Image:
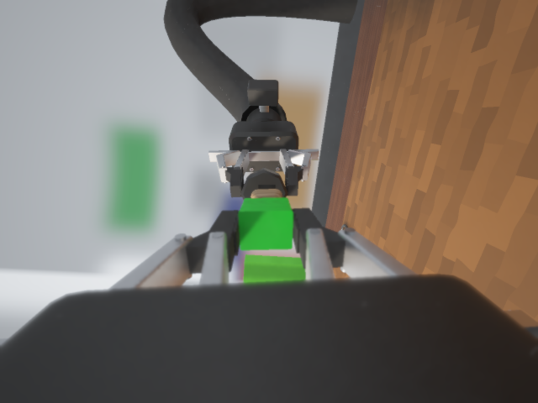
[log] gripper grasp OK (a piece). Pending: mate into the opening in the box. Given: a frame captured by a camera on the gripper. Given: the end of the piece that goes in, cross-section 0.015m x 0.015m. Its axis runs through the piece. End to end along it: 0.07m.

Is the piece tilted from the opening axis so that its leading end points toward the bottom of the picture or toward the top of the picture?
up
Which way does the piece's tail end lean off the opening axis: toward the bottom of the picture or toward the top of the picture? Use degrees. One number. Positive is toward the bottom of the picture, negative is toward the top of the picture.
3.9
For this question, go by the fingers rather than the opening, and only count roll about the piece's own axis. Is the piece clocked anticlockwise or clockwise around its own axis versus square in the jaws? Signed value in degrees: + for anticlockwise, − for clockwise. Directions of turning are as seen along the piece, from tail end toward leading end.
-0.5
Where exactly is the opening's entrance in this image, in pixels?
(267, 193)
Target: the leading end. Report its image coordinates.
(267, 197)
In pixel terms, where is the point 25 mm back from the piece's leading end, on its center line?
(266, 206)
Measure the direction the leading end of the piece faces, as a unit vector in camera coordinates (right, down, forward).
[-0.03, -0.24, 0.97]
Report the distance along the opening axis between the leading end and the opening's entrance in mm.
Unclear when looking along the axis: probably 13 to 35 mm. A look from the side would help.
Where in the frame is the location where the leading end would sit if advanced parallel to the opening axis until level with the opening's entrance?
(267, 193)
